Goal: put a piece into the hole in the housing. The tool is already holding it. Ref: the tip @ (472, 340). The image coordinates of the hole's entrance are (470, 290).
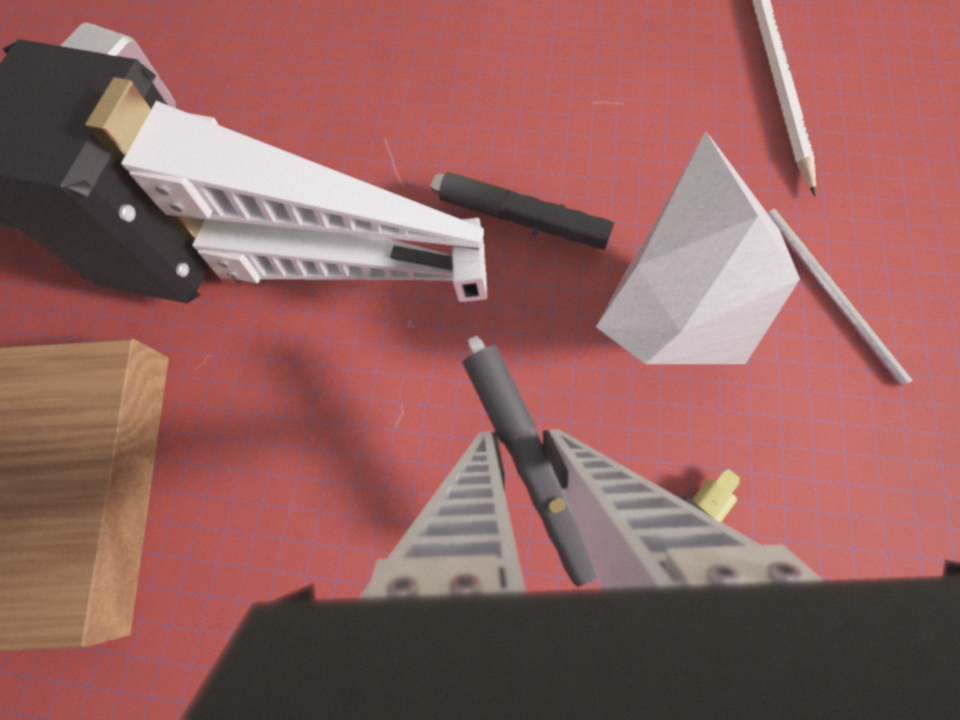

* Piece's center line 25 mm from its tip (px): (507, 411)
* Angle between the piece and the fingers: 69°
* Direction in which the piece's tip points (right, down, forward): [-0.43, -0.88, 0.18]
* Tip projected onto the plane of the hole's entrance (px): (469, 288)
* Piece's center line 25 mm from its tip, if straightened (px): (476, 416)
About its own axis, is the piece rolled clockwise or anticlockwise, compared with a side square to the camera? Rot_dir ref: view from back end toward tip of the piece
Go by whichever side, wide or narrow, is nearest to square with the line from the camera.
Clockwise
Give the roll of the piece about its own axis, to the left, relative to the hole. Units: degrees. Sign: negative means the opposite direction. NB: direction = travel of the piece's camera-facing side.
-7
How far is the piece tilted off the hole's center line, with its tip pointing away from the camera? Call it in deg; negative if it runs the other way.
-11
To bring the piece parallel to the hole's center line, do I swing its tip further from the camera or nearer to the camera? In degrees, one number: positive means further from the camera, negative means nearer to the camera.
11
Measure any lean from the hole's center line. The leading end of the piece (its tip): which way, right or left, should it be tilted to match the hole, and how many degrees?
Right, 22°
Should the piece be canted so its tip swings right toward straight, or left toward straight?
Right
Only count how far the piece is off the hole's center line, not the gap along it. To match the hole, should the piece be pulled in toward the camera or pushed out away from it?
Pushed out
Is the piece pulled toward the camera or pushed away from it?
pulled
